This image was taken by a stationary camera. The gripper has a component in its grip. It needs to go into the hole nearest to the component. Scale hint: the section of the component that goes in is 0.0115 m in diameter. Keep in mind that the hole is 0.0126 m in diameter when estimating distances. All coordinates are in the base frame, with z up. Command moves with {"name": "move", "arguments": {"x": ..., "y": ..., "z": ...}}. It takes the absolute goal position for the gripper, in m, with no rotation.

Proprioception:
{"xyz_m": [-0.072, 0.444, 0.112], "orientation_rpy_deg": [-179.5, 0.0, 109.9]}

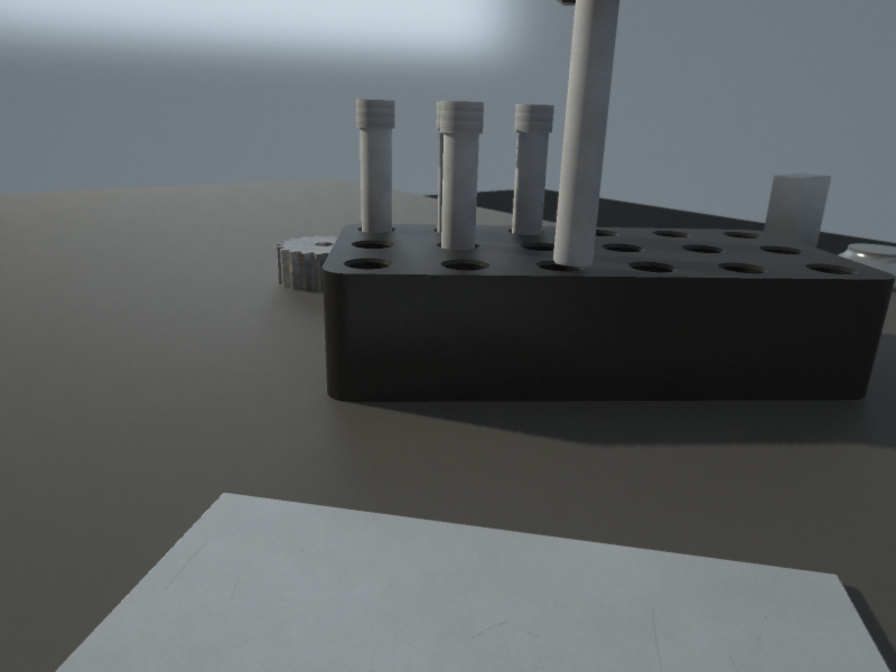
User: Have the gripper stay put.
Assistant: {"name": "move", "arguments": {"x": -0.072, "y": 0.444, "z": 0.112}}
